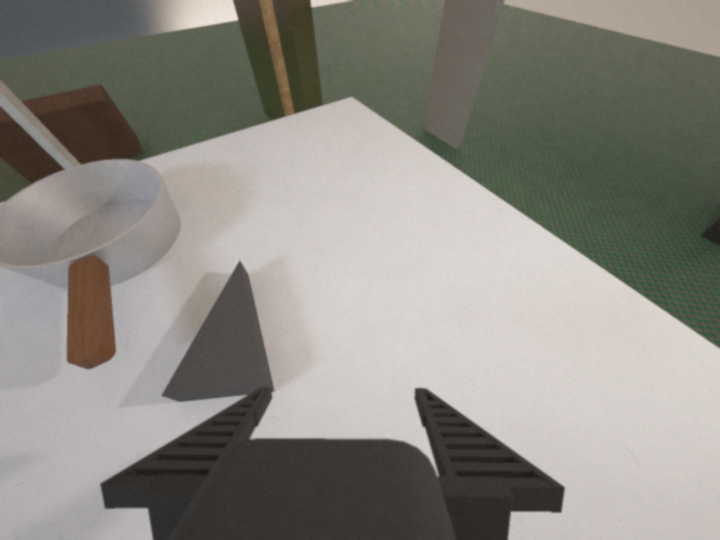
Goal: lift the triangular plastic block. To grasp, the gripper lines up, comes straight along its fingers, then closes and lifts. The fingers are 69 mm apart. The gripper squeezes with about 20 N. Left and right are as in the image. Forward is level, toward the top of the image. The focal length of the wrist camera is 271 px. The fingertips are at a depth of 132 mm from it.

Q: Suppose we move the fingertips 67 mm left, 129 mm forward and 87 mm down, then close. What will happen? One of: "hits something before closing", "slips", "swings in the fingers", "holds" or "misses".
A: hits something before closing

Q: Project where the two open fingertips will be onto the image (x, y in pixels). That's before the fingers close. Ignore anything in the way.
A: [254, 275] and [321, 275]
